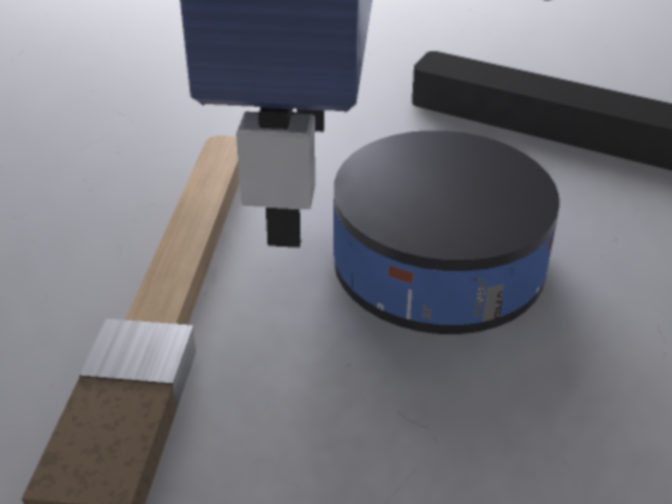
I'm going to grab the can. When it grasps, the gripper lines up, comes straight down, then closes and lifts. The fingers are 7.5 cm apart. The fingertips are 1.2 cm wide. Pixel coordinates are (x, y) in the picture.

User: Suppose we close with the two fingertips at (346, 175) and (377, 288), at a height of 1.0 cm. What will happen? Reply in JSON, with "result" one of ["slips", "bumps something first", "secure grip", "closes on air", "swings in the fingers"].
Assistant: {"result": "bumps something first"}
